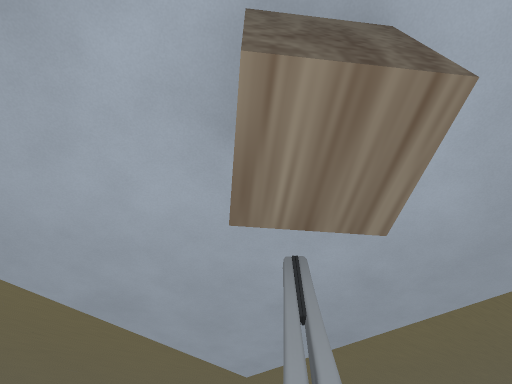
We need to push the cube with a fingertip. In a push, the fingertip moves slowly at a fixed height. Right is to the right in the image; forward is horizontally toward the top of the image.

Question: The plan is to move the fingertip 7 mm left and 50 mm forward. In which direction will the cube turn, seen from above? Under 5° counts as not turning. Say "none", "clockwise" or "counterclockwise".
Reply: clockwise

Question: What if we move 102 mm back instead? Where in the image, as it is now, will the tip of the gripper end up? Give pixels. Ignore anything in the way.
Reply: [280, 359]

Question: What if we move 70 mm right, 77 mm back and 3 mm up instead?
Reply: [405, 346]

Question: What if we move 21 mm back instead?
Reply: [290, 288]

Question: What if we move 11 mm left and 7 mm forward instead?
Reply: [267, 249]

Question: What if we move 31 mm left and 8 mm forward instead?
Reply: [216, 248]
